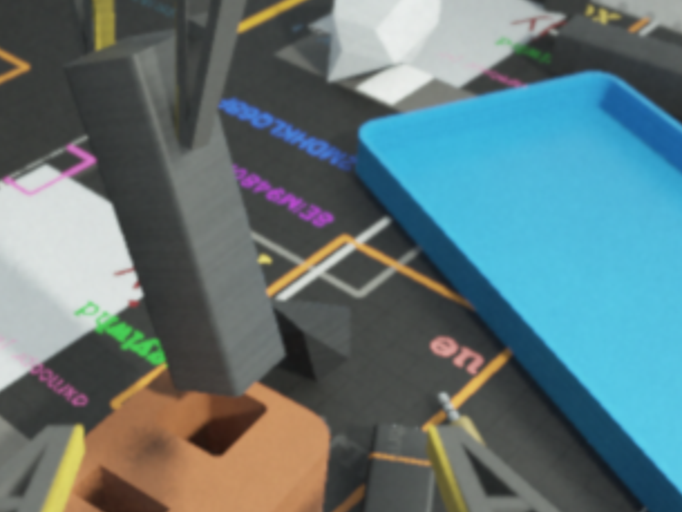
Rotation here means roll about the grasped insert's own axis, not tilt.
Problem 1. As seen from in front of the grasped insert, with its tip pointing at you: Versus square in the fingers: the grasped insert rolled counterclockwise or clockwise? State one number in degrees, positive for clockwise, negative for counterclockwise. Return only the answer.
17
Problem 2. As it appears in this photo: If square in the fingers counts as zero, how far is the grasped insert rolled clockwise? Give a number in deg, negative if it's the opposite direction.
-17
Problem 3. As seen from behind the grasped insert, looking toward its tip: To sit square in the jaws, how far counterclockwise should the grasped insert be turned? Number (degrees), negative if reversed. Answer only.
-17
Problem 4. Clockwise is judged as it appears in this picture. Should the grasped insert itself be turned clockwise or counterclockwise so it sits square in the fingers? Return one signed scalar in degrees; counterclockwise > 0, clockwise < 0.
-17
